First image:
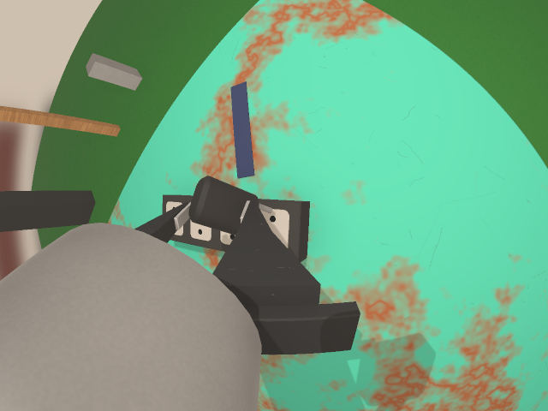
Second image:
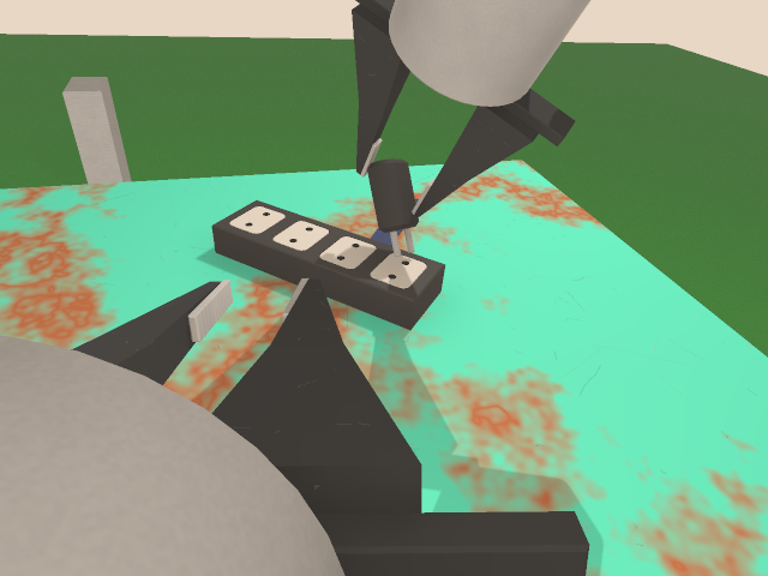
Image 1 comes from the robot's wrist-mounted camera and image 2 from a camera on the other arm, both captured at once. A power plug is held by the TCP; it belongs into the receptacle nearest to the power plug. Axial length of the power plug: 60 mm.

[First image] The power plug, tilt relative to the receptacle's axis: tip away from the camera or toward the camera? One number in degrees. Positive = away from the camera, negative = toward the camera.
-22
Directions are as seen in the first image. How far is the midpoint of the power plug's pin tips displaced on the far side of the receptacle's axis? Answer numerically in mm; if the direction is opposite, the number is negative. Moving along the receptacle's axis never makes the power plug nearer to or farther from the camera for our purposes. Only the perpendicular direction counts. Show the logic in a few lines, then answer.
The first image: tip at (268, 222), receptacle at (272, 230)
The second image: tip at (404, 254), receptacle at (399, 269)
Let g be the gap along the axis, d the offset away from the first image's camera, and s the offset downward in the first image
s ≈ -6.8 mm
In the first image it looks 1.4 mm out along the axis: 0.45 g + 0.89 d + 0.03 s = 1.4
In the second image it looks 10.1 mm out along the axis: 0.83 g + 0.05 d - 0.55 s = 10.1
Solving: g = 7.8 mm, d = -2.1 mm
Answer: -2.1
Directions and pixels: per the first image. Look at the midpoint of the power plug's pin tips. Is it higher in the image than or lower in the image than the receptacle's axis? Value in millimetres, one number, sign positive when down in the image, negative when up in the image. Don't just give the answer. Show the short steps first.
Tip at (268, 222), receptacle at (272, 230)
Gap along the axis ≈ 7.8 mm
Pushed straight in, it lands at (272, 221)
Its miss has a component of 8.6 px up in the image
Scale that way ≈ 1.26 px/mm
Offset = 8.6 / 1.26 = 6.8 mm
Answer: -6.8
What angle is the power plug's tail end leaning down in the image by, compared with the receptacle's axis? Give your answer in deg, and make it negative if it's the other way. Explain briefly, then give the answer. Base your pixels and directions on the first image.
Tip at (268, 222)
50 mm back along its center line: (209, 202)
If it were straight, that would be at (229, 231)
The difference has a component of 35.2 px up in the image
At about 1.61 px/mm, that's 35.2 / 1.61 = 21.9 mm
Its tail end leans asin(21.9 / 50) = 26° that way, so its tip points down in the image
Answer: -26
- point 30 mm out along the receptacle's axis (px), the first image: (253, 236)
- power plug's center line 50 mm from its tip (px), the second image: (389, 177)
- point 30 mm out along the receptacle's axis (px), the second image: (403, 229)
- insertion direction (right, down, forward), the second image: [-0.07, 0.81, 0.59]
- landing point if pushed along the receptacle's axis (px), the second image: (403, 264)
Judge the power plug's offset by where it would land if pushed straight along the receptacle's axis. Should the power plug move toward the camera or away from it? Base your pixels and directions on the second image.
toward
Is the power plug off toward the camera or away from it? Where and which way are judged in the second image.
away
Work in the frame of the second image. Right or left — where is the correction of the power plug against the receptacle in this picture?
Left
